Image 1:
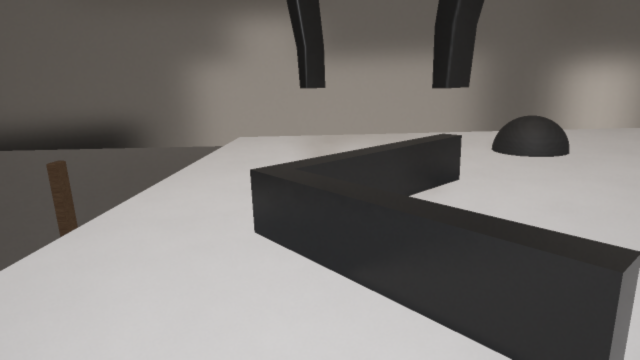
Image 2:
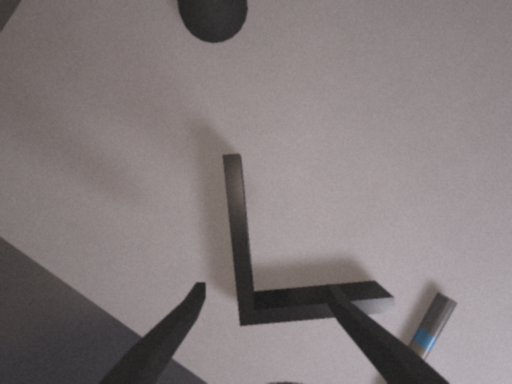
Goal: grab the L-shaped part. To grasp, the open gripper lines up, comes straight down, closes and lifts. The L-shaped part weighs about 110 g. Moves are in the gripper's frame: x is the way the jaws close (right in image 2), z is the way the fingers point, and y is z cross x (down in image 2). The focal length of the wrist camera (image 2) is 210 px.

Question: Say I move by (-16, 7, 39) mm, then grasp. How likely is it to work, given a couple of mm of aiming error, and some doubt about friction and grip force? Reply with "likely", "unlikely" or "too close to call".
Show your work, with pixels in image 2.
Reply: Open fingertips: (197, 273) and (292, 275)
Their height above the table: 26 mm
Way in: clear.
The fingers overlap it by 5 mm from their tips.
Width at the pads: 14 mm
Once gripped, the pads press on it about 5° from head-on.
Weight: about 110 g
Center of mass: (276, 266), 31 mm horizontally from the middle of where it's gripped
The pads can hold that.
Answer: likely
